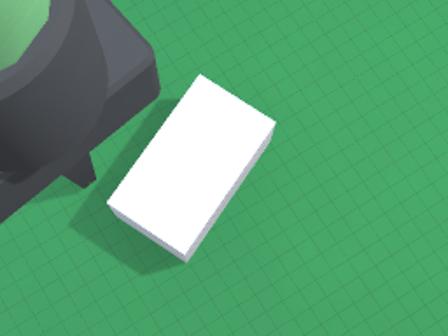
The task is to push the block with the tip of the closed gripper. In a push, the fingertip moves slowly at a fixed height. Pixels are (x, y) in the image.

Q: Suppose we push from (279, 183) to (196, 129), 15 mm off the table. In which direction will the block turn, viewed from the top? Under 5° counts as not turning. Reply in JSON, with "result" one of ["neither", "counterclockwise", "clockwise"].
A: {"result": "counterclockwise"}
